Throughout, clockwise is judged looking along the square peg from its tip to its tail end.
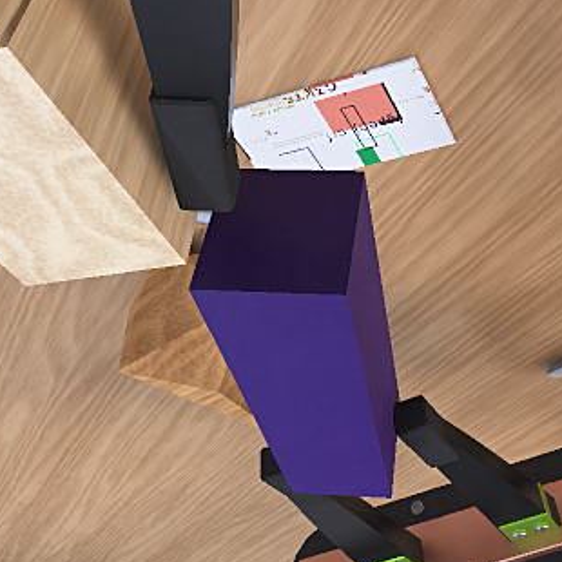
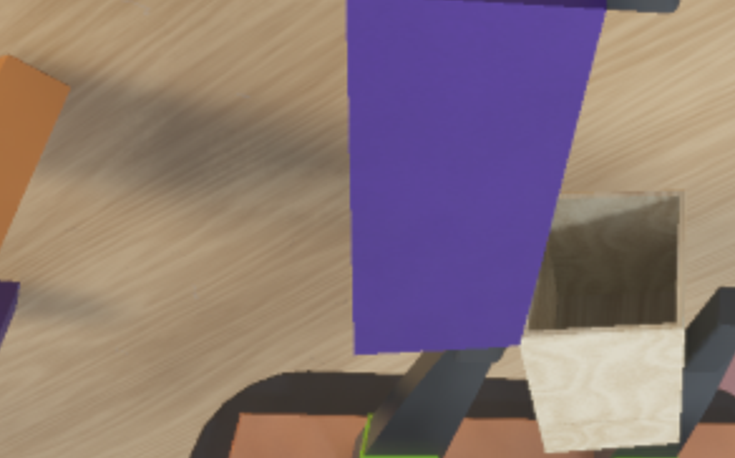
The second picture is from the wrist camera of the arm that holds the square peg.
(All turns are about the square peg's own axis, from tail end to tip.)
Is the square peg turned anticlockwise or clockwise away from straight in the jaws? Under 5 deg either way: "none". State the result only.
clockwise

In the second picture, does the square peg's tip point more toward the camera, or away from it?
away

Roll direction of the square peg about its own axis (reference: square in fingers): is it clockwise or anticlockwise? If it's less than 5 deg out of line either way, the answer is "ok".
clockwise
